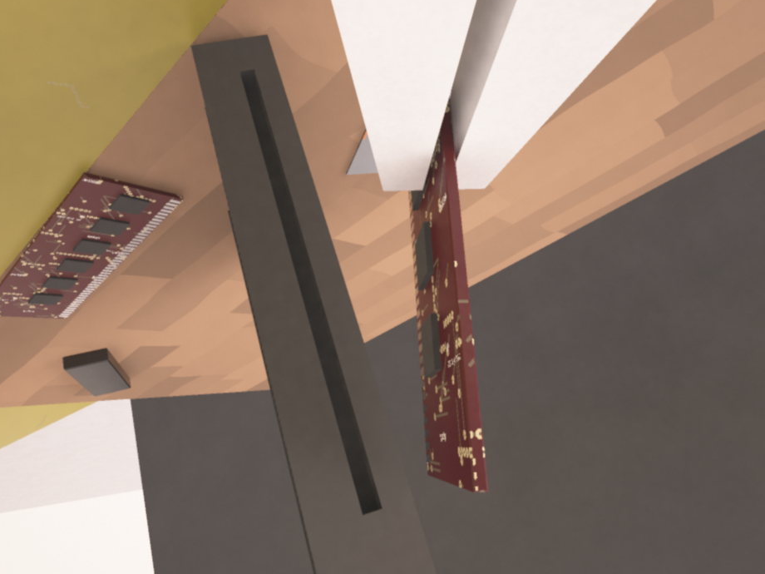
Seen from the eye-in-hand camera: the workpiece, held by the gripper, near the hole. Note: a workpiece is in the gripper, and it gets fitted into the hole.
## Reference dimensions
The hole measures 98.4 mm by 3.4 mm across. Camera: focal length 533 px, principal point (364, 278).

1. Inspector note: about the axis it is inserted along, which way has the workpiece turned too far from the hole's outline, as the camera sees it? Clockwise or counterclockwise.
clockwise

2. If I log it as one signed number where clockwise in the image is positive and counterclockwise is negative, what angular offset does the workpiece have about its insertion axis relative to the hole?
14°

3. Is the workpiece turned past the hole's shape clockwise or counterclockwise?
clockwise

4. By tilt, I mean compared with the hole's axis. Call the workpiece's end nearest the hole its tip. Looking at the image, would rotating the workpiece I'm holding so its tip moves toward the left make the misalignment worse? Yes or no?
No

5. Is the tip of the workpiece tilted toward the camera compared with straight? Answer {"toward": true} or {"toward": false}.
{"toward": false}

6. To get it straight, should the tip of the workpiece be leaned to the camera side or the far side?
Lean it 7° to the camera side.

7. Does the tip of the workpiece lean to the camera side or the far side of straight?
It leans to the far side, by 7°.

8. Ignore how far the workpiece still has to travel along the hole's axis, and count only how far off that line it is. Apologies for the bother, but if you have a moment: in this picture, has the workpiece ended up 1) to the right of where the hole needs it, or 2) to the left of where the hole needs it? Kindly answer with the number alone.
1

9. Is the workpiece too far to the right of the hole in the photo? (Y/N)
Y

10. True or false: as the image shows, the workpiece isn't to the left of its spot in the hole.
True

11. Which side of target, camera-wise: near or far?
Far.

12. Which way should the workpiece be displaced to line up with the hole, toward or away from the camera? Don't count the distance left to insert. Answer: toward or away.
toward
